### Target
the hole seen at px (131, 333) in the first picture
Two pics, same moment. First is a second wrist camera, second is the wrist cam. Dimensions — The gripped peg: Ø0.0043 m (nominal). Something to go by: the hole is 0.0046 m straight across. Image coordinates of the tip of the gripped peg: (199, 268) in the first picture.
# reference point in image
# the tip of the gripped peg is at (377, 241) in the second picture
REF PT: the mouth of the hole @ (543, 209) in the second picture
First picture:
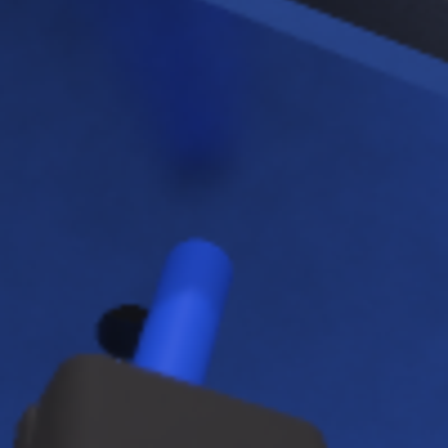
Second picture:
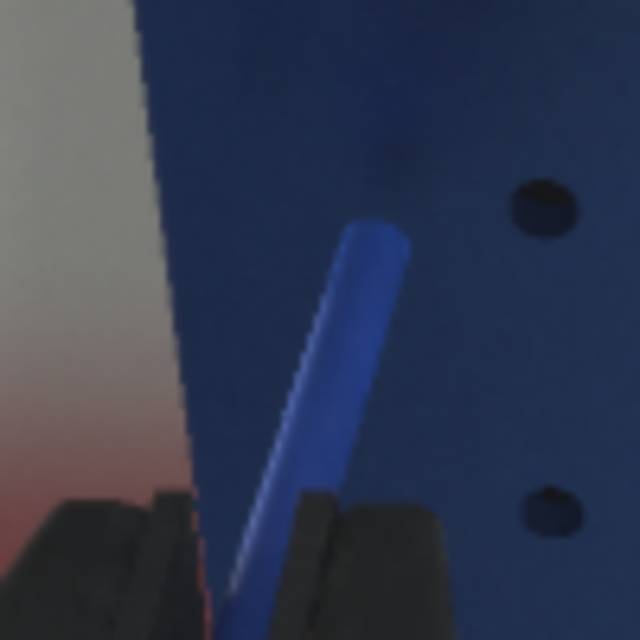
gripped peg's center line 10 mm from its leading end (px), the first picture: (173, 355)
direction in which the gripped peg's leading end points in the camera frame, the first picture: [0.17, -0.33, 0.93]
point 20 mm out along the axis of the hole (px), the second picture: (507, 403)
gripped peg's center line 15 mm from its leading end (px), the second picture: (321, 423)
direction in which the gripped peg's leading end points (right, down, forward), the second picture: [0.14, -0.67, 0.73]
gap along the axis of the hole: 5 mm
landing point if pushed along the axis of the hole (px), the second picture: (389, 200)
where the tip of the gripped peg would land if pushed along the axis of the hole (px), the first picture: (199, 222)
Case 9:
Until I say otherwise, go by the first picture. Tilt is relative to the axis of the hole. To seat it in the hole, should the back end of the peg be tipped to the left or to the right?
right
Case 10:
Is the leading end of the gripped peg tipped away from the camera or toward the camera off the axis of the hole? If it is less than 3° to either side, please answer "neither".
away
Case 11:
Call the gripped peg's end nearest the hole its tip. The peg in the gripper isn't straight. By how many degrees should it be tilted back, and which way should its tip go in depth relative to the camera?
8°, tip toward the camera
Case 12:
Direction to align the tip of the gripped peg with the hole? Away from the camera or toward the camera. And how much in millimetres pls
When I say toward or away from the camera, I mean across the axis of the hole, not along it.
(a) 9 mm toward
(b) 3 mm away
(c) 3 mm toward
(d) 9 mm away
d
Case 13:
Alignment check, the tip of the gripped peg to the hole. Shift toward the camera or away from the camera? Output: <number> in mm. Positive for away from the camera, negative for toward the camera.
9
